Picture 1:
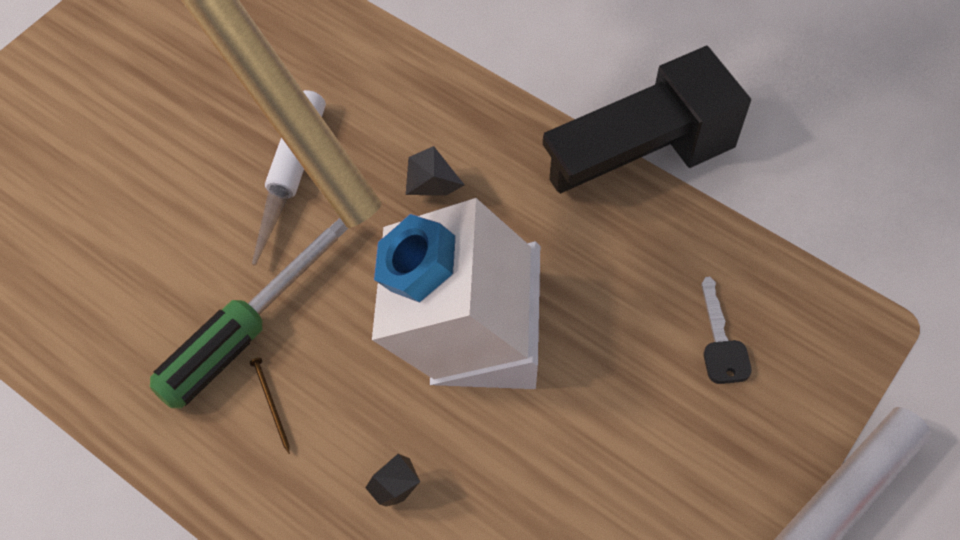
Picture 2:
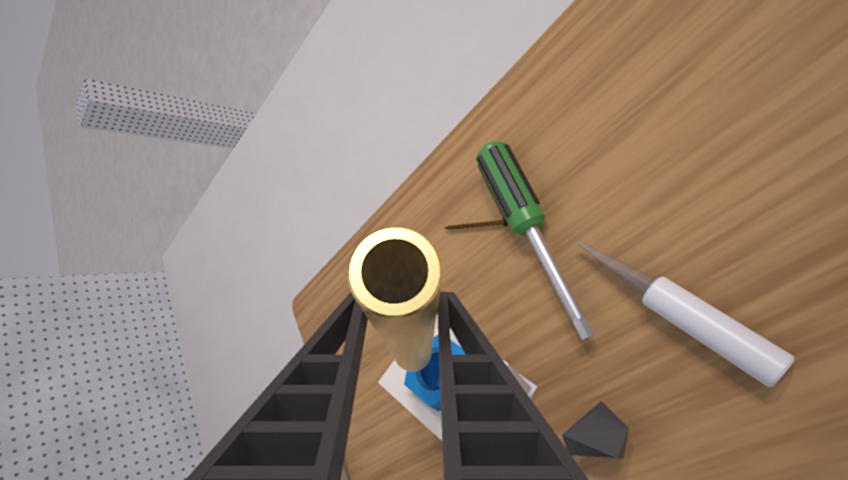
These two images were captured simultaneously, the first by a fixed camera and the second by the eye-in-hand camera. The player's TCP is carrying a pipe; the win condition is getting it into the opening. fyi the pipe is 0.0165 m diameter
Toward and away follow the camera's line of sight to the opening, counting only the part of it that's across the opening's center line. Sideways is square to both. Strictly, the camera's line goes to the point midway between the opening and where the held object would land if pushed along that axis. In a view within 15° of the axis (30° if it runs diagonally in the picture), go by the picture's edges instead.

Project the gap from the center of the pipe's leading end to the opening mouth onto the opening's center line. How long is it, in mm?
28.0 mm

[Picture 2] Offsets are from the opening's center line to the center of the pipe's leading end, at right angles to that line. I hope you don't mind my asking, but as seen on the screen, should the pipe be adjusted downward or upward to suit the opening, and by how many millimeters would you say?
Upward, 1.3 mm

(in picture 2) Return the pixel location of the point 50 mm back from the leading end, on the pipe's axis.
(409, 336)

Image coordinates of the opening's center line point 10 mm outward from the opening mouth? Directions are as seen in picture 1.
(391, 240)

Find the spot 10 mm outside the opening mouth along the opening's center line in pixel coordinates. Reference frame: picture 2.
(426, 362)

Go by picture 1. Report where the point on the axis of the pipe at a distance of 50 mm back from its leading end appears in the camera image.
(286, 107)

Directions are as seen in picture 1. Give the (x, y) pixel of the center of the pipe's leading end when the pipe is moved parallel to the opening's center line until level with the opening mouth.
(407, 247)

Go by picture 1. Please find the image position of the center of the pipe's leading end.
(364, 214)

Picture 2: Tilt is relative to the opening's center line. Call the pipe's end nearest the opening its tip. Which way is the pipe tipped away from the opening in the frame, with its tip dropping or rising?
rising

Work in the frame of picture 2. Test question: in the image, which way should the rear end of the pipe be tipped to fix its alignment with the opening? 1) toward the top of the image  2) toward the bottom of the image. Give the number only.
1

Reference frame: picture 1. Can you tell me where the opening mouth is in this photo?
(406, 251)

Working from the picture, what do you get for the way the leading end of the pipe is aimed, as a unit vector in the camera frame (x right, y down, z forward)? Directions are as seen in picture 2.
[0.00, 0.32, 0.95]

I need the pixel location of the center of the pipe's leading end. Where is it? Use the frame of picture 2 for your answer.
(412, 352)

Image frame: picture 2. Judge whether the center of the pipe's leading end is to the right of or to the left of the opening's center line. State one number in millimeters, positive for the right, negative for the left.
+1.5

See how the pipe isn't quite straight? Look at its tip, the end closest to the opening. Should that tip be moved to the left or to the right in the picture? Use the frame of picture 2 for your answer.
Right

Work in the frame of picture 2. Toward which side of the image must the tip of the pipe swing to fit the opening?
Right

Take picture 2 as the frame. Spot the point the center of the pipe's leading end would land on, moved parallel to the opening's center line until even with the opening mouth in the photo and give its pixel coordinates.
(438, 370)

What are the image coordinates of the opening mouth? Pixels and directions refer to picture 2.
(435, 368)
